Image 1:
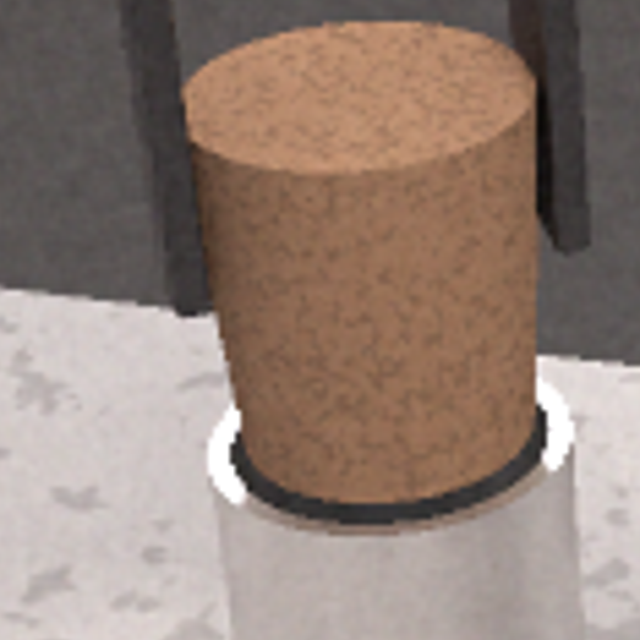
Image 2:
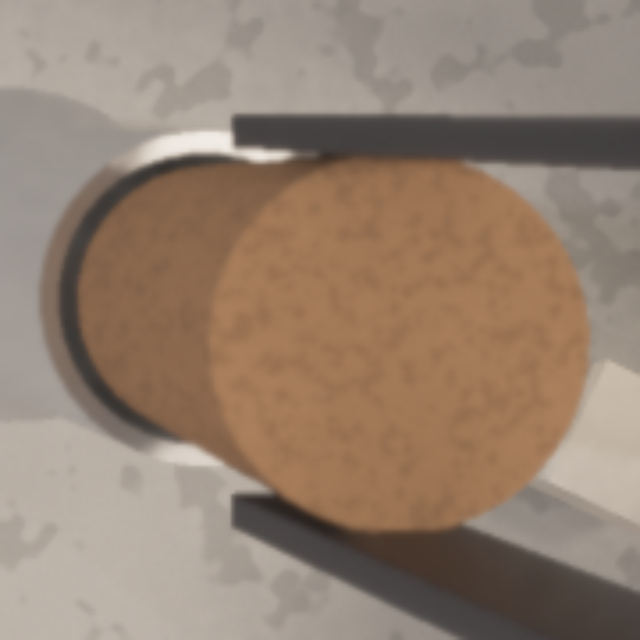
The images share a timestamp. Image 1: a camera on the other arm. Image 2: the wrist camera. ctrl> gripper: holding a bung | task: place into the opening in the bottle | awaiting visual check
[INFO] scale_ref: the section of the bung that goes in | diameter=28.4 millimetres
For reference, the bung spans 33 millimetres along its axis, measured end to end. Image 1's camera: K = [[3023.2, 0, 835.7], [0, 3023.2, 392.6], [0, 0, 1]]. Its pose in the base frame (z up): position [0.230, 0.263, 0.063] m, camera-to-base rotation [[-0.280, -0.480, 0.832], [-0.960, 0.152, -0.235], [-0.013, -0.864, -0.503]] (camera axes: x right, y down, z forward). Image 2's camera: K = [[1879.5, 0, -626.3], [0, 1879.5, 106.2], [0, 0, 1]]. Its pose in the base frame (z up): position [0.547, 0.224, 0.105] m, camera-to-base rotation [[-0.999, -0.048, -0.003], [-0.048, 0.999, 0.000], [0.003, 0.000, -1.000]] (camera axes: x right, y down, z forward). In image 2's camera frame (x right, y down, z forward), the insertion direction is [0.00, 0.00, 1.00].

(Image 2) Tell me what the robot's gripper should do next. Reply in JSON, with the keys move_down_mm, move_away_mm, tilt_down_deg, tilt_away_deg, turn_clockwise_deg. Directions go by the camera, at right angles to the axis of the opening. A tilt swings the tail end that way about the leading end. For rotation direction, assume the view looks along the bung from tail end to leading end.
{"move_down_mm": 0.0, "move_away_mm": 0.1, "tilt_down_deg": 0, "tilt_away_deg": 0, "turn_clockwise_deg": 0}
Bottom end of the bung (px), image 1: (390, 426)
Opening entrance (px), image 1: (391, 438)
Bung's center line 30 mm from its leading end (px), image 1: (359, 121)
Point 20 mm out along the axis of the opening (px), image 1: (370, 240)
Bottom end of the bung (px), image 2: (211, 300)
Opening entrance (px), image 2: (206, 298)
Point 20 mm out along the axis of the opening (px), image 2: (309, 322)
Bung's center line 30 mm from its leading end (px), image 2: (381, 338)
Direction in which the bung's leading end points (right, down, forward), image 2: [-0.01, 0.00, 1.00]
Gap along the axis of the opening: 1.3 mm
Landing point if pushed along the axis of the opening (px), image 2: (205, 298)
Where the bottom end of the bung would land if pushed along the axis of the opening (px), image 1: (391, 438)
